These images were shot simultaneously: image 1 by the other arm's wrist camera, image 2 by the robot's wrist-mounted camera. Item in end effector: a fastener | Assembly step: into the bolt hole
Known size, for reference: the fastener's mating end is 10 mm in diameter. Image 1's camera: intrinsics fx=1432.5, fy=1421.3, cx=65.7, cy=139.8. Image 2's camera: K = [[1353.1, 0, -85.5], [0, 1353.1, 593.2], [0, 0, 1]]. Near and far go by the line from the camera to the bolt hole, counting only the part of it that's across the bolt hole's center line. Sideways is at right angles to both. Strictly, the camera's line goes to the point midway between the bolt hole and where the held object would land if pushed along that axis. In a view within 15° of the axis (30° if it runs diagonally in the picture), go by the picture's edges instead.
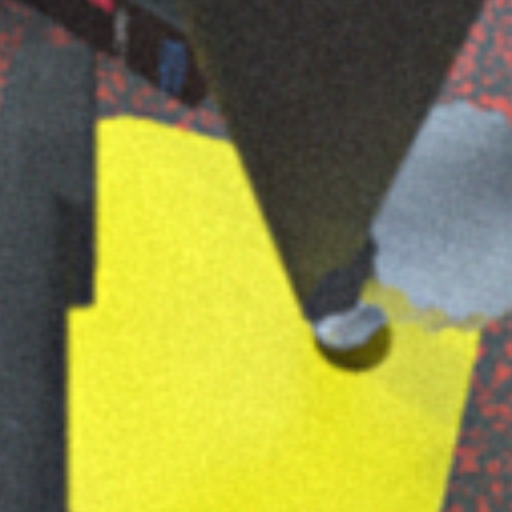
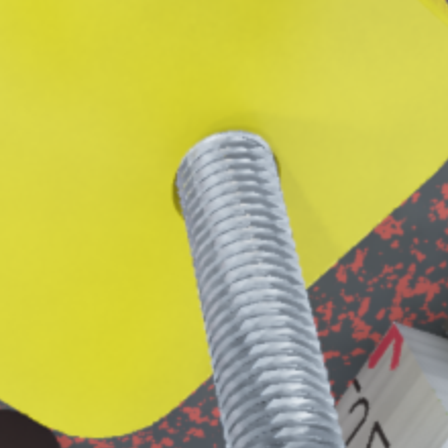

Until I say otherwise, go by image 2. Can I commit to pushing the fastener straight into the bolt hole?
No. Tilt the fastener's tail end 3 deg to the right and 11 deg nearer to the camera, pivoting on its tip. Shift the fastener 3.3 mm further from the camera. Then guide it straight in.
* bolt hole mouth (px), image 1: x=352, y=335
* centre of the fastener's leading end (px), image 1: x=339, y=313
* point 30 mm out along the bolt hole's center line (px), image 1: x=385, y=247
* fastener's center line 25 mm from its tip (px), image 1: x=384, y=273
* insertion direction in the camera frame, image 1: [0.04, 0.48, 0.87]
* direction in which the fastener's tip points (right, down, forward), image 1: [-0.04, 0.32, 0.95]
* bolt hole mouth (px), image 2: x=226, y=185
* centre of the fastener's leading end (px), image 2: x=224, y=166
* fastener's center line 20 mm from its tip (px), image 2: x=255, y=312
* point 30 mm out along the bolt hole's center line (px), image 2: x=278, y=362
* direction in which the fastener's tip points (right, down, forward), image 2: [-0.03, -0.85, 0.52]
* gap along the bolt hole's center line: 1.7 mm
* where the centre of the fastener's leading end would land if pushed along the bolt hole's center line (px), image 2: x=221, y=158
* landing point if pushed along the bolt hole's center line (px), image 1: x=337, y=317
